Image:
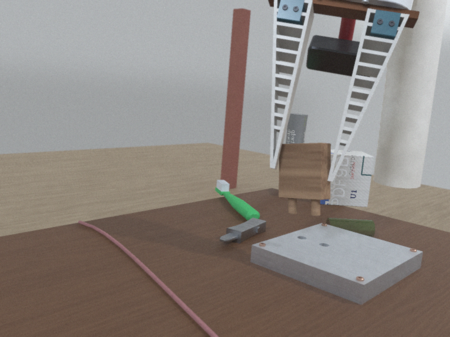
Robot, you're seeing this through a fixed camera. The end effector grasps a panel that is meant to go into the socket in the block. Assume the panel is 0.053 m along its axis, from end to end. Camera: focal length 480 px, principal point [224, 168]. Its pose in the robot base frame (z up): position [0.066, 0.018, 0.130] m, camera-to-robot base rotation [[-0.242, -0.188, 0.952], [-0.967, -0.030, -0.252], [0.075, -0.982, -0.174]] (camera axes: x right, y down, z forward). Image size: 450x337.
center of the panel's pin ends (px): [303, 214]
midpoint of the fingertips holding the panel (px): [301, 174]
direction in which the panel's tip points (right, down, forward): [-0.01, 1.00, 0.01]
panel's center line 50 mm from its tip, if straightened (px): [311, 148]
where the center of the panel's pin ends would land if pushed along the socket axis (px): [300, 245]
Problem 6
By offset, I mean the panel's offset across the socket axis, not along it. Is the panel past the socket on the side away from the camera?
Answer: No
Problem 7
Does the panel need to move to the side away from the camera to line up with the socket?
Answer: Yes
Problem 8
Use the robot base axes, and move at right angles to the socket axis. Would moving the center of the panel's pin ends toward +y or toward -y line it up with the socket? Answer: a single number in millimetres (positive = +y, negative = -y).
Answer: -14.9
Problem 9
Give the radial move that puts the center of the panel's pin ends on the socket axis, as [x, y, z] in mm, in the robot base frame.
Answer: [10.4, -14.9, 0.0]
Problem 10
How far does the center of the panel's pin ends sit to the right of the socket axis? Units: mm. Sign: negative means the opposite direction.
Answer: -8.9
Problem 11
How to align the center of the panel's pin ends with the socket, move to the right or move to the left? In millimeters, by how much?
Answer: right, 8.9 mm
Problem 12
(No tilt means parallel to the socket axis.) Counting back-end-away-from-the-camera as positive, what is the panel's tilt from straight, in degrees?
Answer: 9 degrees
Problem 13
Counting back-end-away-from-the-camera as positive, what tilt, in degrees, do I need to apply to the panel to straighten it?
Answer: -9 degrees
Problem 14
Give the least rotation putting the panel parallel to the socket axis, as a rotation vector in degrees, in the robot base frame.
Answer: [1, -10, 0]
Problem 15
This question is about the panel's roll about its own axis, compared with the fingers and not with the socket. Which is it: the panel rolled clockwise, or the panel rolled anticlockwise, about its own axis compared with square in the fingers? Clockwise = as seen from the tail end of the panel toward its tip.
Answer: clockwise
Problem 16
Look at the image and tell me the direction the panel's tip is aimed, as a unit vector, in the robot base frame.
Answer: [-0.18, -0.02, -0.98]
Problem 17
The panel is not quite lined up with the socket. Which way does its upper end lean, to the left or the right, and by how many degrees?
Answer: To the left, 6°
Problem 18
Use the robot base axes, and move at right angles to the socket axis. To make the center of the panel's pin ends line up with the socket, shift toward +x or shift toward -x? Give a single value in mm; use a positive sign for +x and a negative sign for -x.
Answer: +10.4
